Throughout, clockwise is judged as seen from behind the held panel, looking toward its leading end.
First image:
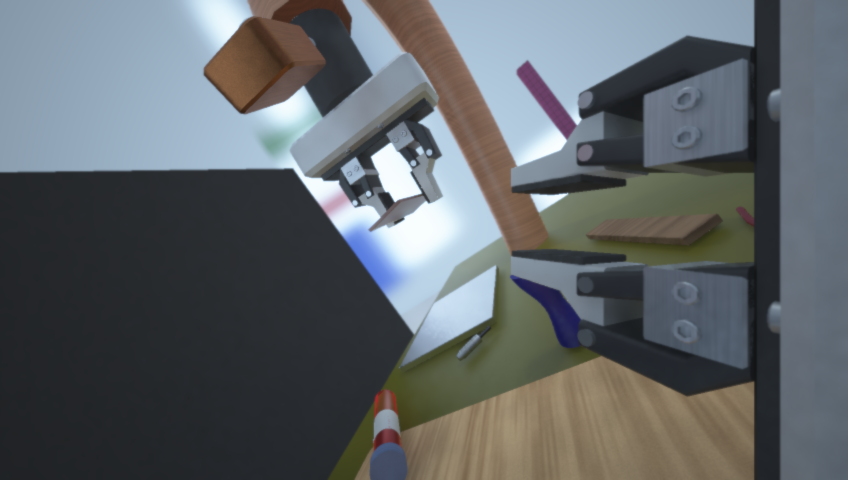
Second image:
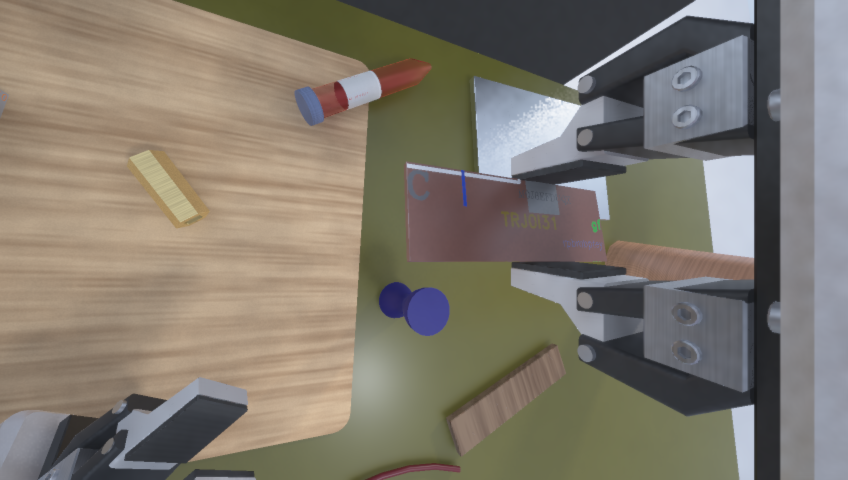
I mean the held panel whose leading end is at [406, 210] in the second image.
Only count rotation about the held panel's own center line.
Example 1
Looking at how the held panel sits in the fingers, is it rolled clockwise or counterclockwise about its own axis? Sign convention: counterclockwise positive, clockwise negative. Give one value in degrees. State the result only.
-11
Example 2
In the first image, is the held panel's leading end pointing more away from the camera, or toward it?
Toward
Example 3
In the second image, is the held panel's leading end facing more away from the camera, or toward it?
Toward
